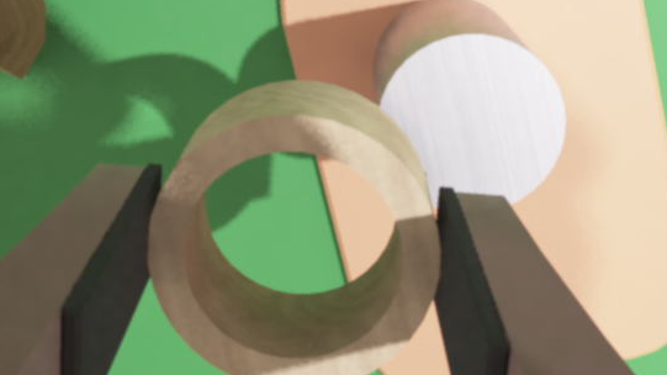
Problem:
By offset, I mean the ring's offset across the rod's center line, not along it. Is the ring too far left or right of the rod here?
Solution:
left
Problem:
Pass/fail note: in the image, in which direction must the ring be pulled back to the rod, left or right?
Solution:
Right
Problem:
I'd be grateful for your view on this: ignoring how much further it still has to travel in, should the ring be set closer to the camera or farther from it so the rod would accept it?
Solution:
closer
